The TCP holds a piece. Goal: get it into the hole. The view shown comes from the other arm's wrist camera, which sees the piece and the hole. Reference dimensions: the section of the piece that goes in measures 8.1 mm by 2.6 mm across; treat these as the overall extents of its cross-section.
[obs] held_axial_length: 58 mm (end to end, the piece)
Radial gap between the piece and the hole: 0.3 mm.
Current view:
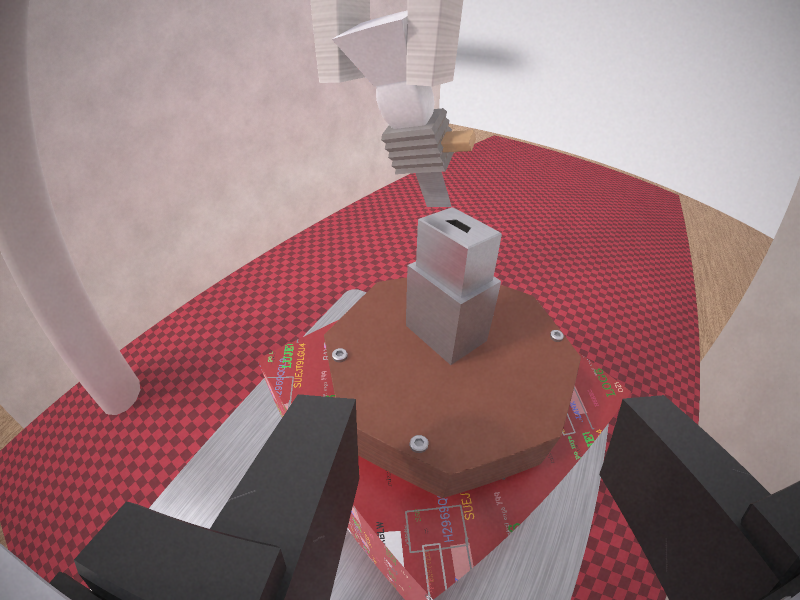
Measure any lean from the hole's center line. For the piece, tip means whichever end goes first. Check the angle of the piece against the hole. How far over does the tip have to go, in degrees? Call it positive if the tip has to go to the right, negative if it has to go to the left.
-16°
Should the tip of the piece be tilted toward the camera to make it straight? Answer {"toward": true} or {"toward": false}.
{"toward": true}
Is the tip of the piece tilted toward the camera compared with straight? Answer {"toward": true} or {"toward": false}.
{"toward": false}
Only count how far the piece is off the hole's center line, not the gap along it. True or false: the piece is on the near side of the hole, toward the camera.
False
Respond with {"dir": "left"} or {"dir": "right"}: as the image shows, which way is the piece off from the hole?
{"dir": "left"}
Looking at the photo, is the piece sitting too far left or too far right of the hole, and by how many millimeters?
Too far left, 6 mm
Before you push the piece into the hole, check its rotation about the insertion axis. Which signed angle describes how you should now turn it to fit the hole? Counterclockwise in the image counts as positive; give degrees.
-30°
